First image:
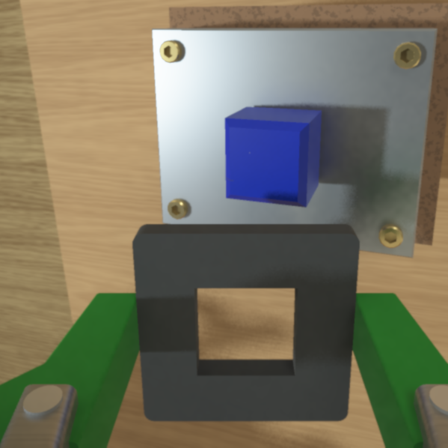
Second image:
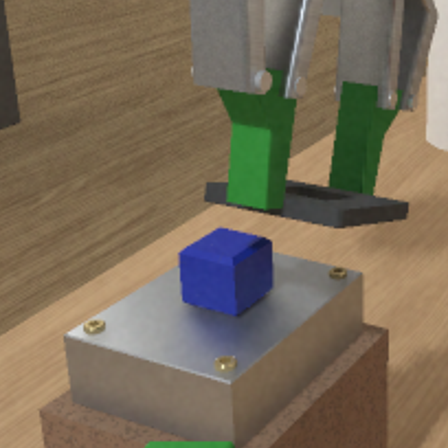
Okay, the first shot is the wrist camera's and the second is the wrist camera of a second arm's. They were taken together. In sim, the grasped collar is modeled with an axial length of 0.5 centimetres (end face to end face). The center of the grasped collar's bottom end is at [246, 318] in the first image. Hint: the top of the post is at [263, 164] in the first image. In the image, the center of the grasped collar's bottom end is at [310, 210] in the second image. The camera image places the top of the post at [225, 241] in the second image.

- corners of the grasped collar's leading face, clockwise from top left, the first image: [137, 223], [354, 223], [342, 403], [149, 403]
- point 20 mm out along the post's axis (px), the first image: [230, 196]
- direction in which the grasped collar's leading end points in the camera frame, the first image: [0.00, -0.26, 0.96]
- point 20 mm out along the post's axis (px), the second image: [221, 175]
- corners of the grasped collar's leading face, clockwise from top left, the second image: [200, 200], [286, 195], [409, 219], [339, 229]
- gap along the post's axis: 15 mm
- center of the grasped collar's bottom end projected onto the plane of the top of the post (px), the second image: [311, 260]
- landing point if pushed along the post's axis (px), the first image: [266, 281]

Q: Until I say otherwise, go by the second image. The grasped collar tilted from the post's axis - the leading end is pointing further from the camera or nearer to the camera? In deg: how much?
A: nearer, 15°

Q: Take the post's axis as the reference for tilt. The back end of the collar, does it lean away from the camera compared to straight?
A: Yes

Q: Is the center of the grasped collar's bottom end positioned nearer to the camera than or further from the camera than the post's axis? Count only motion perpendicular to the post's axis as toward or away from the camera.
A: nearer

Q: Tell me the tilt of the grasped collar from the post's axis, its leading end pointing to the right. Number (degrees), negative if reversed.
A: -10

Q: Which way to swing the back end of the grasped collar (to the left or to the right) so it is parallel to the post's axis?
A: left
